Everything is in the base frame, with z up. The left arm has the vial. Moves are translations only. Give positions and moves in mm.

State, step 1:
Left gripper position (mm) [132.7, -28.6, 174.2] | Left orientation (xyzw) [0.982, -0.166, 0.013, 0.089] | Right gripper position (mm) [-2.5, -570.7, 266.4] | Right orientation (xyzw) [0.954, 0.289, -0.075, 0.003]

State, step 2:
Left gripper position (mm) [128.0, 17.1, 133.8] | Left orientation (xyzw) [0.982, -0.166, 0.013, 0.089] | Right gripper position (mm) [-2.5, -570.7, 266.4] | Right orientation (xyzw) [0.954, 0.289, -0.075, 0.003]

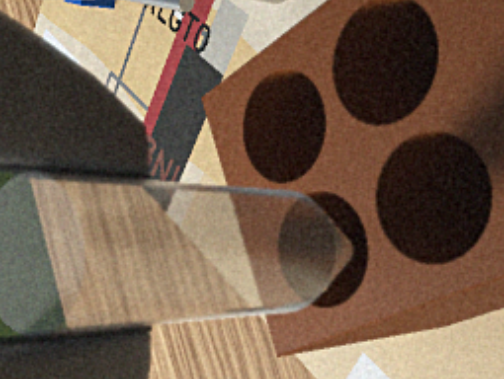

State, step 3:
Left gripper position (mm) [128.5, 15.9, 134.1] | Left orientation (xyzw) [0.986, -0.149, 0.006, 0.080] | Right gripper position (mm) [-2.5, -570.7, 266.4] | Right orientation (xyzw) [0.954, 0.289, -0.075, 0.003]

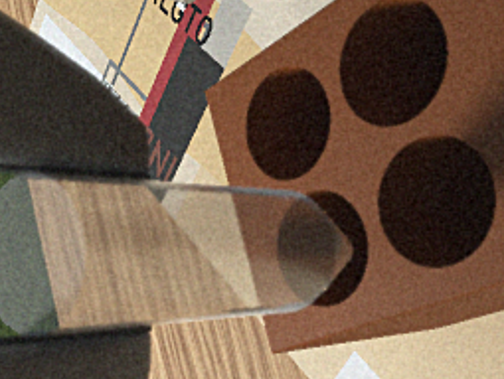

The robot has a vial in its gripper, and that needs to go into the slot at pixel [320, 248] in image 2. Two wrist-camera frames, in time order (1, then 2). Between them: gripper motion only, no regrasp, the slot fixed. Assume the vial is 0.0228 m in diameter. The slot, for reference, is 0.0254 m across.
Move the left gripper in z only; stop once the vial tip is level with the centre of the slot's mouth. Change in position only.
[0.0, 0.0, -6.7]
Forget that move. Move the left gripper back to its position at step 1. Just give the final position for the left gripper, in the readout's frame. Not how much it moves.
[132.7, -28.6, 174.2]
